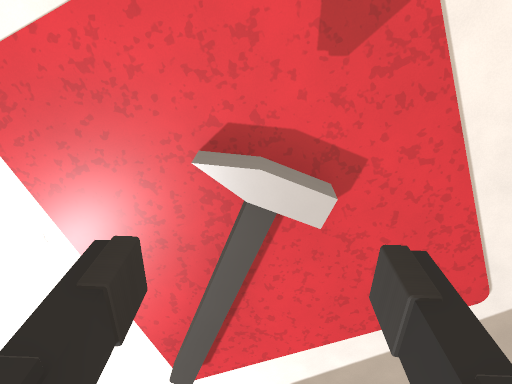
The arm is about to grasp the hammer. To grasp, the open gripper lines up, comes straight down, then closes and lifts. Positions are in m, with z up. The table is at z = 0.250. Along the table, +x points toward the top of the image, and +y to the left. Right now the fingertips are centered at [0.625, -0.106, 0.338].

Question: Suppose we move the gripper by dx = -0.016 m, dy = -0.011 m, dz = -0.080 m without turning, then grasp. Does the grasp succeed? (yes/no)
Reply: yes
